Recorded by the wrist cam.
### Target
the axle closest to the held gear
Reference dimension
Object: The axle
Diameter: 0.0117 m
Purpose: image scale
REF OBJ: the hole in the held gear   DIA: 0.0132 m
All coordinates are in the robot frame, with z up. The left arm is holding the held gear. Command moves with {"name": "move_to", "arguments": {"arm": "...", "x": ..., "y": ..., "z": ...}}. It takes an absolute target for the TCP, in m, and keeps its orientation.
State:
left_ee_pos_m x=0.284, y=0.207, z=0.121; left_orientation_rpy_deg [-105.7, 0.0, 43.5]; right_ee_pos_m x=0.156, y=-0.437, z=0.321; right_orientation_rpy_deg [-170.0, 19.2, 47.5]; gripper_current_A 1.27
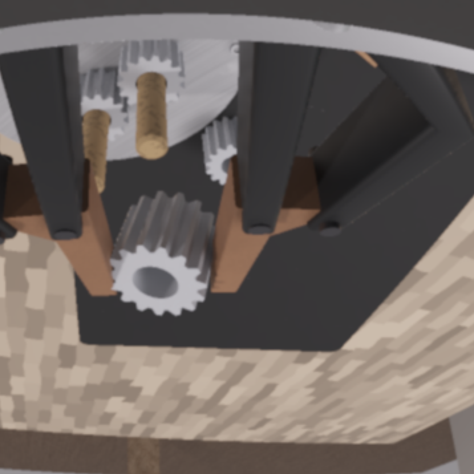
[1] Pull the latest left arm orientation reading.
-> [-105.7, 0.0, 43.5]
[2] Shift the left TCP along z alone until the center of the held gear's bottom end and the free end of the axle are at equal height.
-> {"name": "move_to", "arguments": {"arm": "left", "x": 0.284, "y": 0.207, "z": 0.082}}
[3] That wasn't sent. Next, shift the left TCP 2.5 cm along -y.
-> {"name": "move_to", "arguments": {"arm": "left", "x": 0.284, "y": 0.182, "z": 0.121}}
